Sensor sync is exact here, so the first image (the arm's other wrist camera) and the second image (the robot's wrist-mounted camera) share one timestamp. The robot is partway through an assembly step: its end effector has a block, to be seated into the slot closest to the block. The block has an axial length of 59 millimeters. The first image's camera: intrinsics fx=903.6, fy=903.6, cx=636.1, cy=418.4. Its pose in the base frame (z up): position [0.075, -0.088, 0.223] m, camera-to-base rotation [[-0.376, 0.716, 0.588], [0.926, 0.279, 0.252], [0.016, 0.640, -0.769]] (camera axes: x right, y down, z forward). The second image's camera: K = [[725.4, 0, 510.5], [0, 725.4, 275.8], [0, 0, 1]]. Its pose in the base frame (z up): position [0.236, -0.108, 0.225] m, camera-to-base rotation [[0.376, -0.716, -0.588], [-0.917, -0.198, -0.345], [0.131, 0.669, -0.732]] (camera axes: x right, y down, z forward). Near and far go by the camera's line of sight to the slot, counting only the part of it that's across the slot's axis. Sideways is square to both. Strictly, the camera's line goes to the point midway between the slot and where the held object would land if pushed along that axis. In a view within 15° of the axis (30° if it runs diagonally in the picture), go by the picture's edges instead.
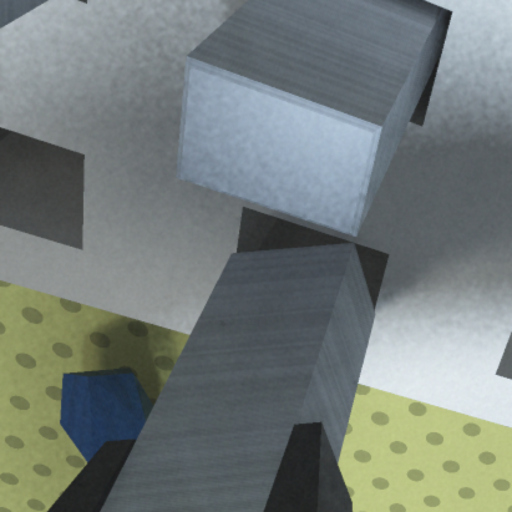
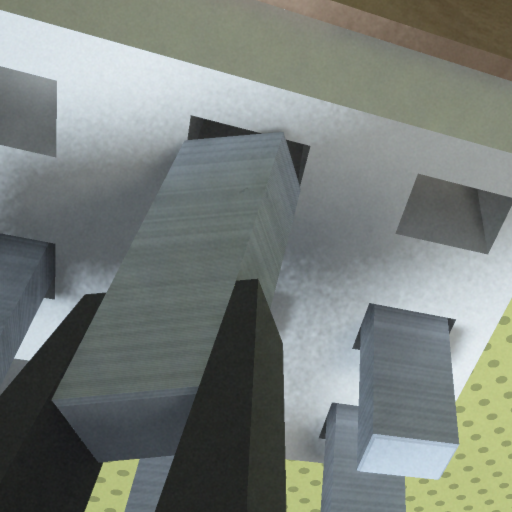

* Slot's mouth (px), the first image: (308, 274)
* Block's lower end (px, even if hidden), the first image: (306, 282)
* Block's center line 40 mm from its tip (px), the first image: (234, 476)
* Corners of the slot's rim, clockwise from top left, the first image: (242, 206), (389, 254), (367, 336), (230, 294)
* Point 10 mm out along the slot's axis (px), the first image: (289, 312)
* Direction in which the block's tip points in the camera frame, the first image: [-0.07, -0.66, 0.75]
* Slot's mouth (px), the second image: (245, 165)
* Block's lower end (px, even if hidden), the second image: (245, 164)
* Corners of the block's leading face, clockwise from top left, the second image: (190, 141), (281, 133), (297, 185), (210, 193)
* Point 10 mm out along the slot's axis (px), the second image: (237, 198)
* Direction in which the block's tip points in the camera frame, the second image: [-0.07, -0.66, 0.75]
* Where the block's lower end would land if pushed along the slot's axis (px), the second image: (245, 161)
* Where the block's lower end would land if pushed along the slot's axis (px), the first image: (308, 279)
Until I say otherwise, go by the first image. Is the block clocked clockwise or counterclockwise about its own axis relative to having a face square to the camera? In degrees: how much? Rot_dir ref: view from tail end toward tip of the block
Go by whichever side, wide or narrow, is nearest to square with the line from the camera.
Counterclockwise, 32.2°
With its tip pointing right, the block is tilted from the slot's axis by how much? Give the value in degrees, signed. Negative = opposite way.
-3.5
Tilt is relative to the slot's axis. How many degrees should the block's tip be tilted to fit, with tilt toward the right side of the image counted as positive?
3.5°
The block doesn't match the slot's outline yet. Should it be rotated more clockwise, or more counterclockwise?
It should be rotated more clockwise.
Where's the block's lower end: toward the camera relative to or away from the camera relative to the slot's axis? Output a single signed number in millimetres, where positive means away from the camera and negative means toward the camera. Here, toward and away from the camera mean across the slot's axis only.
1
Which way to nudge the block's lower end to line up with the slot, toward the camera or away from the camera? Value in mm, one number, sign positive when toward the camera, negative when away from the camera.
1
